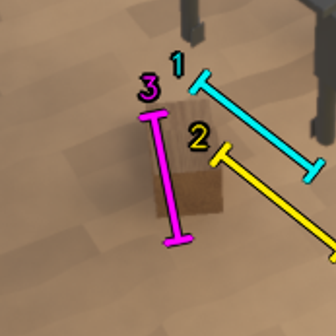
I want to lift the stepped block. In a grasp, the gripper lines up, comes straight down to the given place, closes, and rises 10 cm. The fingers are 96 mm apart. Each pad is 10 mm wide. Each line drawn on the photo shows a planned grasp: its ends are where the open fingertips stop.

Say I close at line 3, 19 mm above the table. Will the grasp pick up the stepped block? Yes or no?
Yes
